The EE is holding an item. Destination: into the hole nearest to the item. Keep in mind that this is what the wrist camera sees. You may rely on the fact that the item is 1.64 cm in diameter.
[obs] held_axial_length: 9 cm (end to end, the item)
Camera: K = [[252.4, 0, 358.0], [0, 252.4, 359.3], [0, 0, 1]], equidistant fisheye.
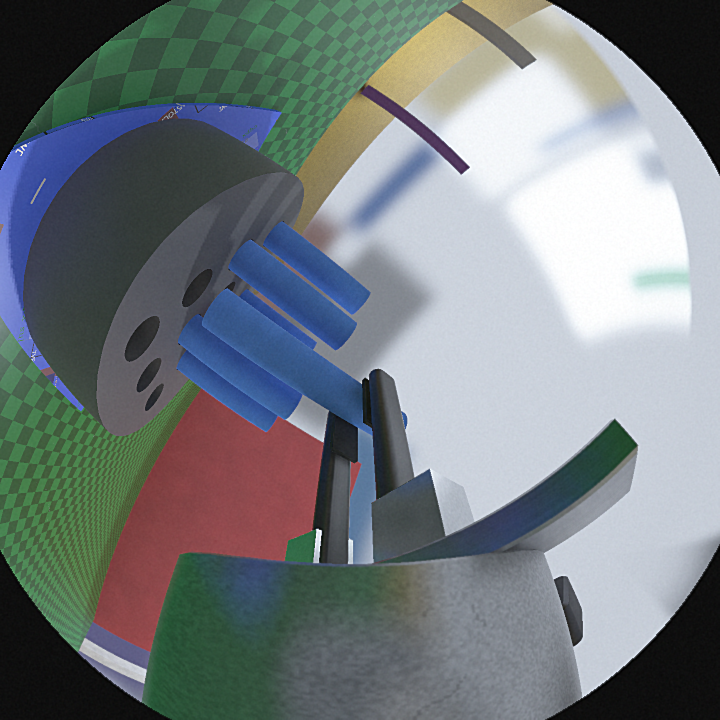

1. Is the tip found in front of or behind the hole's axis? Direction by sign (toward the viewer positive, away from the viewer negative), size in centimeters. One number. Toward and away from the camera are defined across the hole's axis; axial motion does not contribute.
+0.10

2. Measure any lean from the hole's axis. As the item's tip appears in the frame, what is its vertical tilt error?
Tip tilted down

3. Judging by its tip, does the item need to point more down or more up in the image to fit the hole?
up

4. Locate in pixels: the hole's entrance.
(197, 288)

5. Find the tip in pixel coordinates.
(215, 307)

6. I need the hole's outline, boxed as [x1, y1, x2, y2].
[182, 268, 212, 307]

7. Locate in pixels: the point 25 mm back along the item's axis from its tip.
(268, 345)

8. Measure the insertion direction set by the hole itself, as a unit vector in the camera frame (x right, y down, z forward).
[-0.75, -0.58, -0.31]

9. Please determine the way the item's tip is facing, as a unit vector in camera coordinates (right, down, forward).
[-0.76, -0.55, -0.35]

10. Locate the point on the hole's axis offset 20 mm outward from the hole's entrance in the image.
(236, 318)

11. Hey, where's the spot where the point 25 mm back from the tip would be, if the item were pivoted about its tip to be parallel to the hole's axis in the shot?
(267, 347)

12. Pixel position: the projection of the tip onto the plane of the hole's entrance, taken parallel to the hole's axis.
(194, 290)
